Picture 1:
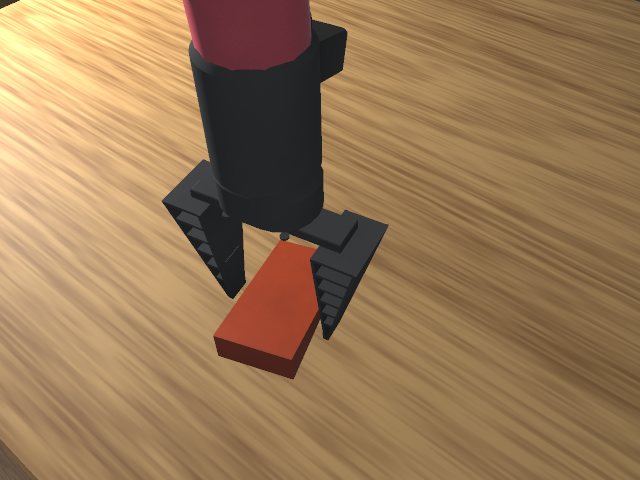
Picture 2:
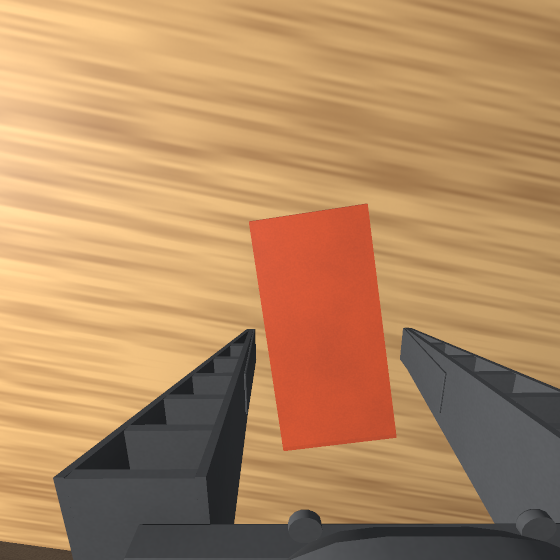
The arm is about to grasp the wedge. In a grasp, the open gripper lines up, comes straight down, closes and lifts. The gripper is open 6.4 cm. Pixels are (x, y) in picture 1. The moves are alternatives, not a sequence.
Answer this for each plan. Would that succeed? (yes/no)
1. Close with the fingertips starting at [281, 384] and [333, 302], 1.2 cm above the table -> no
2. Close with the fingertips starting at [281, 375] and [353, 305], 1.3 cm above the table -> no
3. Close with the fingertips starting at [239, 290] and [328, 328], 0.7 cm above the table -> yes
